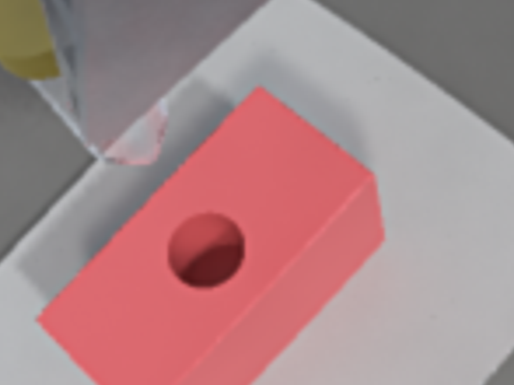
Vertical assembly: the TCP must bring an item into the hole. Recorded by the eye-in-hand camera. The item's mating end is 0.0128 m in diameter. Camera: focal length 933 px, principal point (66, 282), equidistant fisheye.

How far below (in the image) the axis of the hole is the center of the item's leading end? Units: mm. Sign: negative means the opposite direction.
-1

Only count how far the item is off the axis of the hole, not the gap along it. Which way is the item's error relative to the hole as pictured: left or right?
Right
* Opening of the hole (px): (206, 250)
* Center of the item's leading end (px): (147, 154)
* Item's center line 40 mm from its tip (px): (49, 20)
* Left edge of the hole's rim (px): (167, 255)
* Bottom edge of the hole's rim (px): (207, 288)
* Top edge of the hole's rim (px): (203, 212)
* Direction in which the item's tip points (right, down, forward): [0.37, 0.28, 0.89]
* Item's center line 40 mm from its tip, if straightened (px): (48, 20)
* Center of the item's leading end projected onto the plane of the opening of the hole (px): (213, 246)
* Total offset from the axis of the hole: 2 mm
